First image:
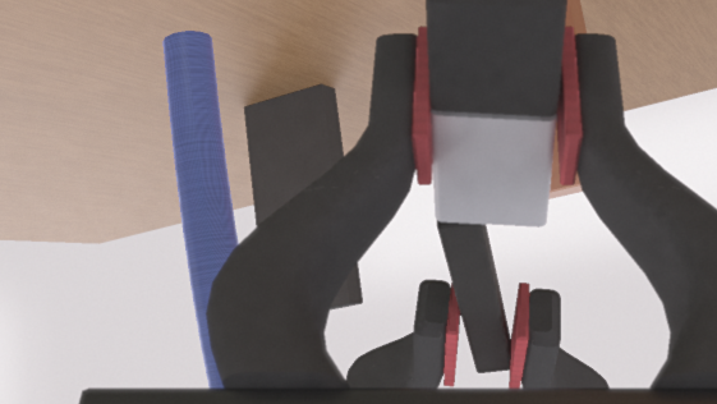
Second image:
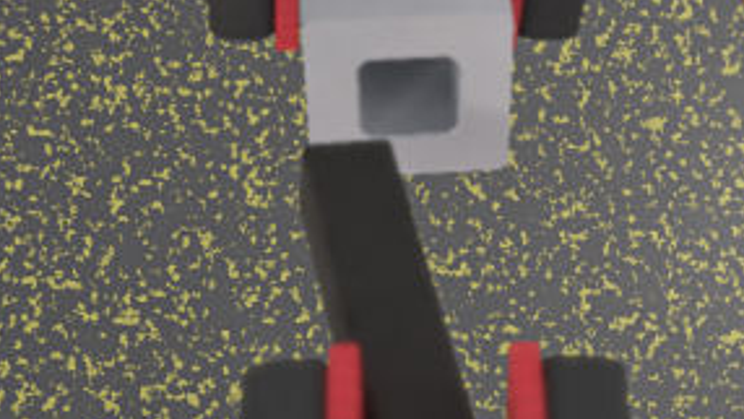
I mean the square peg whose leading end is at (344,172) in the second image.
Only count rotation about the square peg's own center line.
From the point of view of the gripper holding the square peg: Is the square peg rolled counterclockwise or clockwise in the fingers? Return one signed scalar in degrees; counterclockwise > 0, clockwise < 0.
-6

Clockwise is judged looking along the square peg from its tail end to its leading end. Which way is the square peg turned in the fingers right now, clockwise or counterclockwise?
Clockwise

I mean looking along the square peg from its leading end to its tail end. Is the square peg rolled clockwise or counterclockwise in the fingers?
Counterclockwise

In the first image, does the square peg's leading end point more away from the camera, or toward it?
Toward
